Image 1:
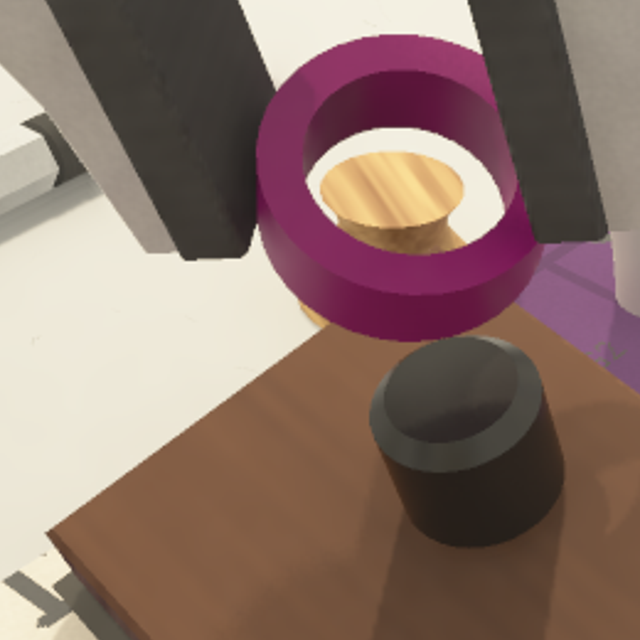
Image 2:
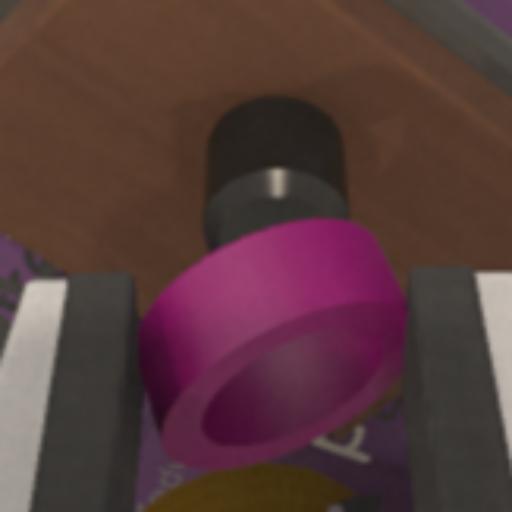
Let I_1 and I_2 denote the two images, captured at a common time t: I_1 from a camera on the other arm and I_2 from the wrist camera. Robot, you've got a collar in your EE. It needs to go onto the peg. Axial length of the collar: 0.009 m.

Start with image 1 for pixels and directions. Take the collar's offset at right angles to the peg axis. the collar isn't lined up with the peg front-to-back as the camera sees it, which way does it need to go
forward, toward the camera

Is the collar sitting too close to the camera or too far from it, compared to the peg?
Too far

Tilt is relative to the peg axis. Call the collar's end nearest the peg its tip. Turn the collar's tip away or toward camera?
toward

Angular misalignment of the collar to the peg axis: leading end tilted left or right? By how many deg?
14° left
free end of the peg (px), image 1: [450, 388]
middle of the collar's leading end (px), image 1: [403, 214]
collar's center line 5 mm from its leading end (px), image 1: [407, 186]
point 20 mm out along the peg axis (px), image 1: [399, 245]
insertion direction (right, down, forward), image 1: [0.15, 0.62, 0.77]
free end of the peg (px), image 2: [277, 239]
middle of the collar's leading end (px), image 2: [259, 302]
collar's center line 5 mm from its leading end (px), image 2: [277, 346]
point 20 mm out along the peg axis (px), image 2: [279, 387]
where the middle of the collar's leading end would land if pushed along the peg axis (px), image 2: [259, 188]
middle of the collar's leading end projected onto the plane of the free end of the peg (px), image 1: [443, 328]

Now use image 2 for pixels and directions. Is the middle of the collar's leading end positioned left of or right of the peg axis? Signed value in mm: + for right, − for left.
-2

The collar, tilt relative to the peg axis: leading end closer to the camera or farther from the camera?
closer

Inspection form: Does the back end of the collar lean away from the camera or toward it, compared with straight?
The back end leans 14° away from the camera.
